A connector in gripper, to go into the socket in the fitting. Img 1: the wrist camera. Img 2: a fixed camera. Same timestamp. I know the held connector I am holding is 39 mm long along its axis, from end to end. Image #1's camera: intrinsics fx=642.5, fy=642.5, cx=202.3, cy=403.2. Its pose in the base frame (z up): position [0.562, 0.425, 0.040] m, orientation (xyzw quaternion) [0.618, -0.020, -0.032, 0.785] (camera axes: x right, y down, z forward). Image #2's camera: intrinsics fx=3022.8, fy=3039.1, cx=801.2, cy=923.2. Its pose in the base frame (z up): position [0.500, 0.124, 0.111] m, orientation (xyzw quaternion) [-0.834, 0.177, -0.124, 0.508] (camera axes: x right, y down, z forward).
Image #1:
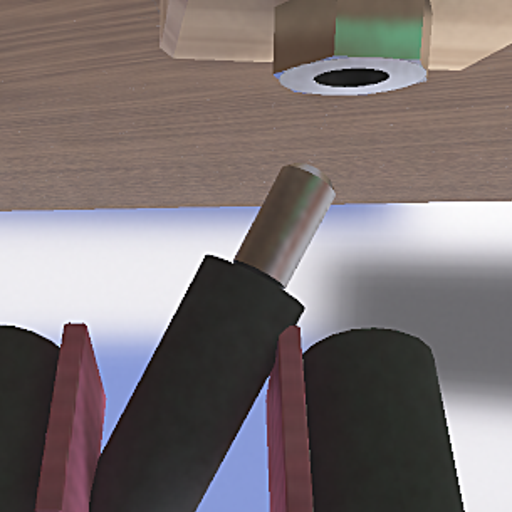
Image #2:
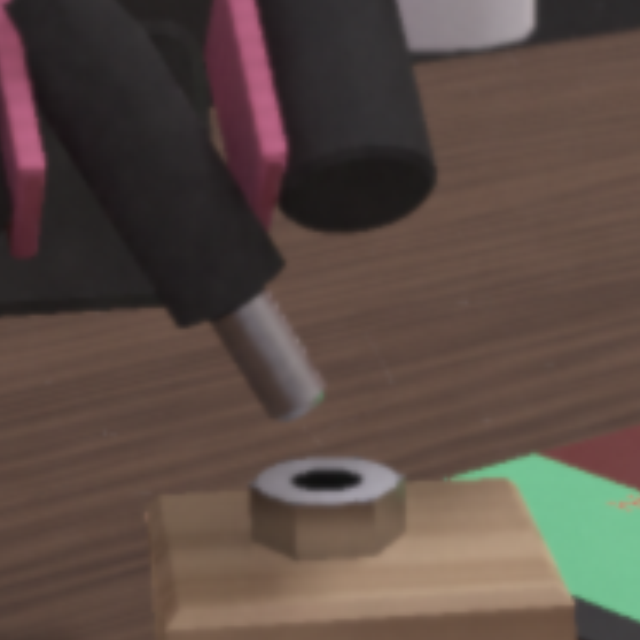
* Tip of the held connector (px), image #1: [312, 174]
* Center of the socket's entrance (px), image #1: [351, 77]
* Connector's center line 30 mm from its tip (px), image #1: [158, 464]
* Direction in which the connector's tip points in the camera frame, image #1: [0.47, -0.88, -0.07]
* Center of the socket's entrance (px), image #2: [327, 480]
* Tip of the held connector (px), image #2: [302, 409]
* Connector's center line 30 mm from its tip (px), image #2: [102, 86]
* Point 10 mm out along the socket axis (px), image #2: [321, 366]
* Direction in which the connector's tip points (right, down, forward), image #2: [0.46, 0.78, 0.43]
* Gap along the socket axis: 7 mm
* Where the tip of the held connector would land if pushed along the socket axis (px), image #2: [306, 493]
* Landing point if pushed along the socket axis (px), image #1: [316, 85]
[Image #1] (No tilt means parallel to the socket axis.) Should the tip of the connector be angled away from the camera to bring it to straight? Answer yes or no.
no
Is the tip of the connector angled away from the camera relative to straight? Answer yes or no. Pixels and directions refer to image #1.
yes
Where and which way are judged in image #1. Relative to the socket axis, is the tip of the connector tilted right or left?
Right
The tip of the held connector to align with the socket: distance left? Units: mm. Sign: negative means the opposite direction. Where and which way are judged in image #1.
-3
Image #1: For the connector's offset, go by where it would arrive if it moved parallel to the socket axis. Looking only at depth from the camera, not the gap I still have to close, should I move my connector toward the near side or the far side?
Toward the near side.
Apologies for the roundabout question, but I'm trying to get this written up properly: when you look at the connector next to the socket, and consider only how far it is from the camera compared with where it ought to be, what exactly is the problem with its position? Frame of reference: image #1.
It's too far from the camera
